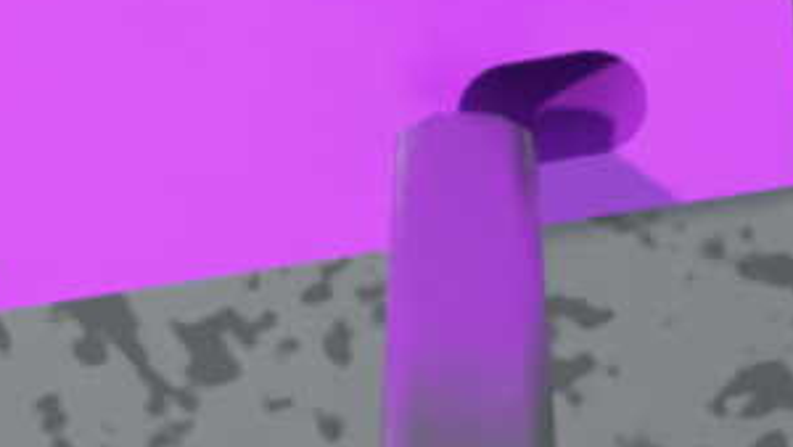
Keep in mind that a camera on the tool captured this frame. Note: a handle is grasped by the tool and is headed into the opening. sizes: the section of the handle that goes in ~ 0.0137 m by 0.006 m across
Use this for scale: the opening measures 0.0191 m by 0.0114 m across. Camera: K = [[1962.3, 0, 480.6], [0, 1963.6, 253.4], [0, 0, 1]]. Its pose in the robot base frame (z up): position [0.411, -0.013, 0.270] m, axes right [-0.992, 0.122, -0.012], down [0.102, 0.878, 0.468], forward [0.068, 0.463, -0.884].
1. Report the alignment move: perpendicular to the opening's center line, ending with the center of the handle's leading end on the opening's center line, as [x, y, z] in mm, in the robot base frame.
[-8.6, 1.1, 0.0]
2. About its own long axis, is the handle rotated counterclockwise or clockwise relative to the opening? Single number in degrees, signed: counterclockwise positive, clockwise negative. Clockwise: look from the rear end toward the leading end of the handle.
-11
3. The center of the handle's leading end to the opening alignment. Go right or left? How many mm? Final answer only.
right, 9 mm
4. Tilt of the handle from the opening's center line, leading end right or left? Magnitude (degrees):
left, 1°
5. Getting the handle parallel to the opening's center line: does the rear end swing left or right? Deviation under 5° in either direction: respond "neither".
neither
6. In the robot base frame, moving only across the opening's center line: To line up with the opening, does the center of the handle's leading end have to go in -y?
no
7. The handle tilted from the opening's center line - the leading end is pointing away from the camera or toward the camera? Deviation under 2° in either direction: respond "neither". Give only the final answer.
toward
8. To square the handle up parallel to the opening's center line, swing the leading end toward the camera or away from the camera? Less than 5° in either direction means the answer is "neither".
away
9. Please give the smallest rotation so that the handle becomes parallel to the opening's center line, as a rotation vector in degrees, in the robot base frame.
[6, 1, 0]
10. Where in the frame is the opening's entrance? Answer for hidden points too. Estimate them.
(552, 109)
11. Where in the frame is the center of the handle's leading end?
(464, 128)
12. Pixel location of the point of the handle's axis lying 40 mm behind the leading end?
(467, 379)
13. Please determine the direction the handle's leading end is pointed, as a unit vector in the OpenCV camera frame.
[-0.01, -0.56, 0.83]
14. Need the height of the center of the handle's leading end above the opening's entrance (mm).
5 mm
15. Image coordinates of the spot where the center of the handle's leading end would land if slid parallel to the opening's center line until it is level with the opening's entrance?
(465, 109)
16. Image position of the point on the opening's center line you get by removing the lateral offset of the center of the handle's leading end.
(553, 128)
